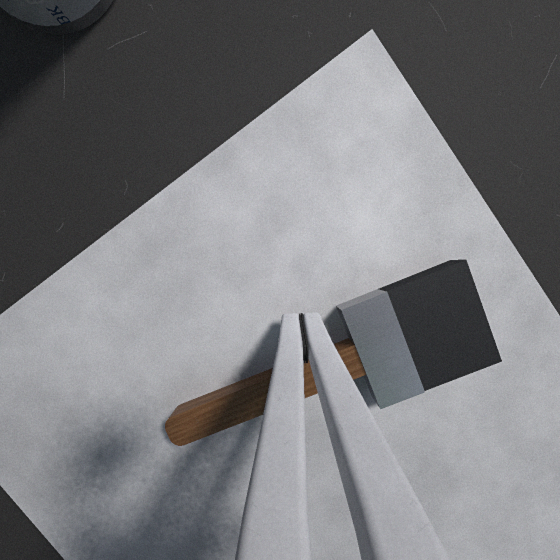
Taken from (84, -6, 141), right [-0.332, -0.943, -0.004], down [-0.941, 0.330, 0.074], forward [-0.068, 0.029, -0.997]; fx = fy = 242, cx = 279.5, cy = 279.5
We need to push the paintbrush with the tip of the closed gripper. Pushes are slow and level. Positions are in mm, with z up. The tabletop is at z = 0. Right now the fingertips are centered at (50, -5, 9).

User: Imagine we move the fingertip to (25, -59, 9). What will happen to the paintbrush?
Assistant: It slides, and turns clockwise by about 20° (seen from above).

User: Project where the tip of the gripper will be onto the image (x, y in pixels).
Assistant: (407, 331)

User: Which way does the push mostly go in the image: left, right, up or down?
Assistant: right
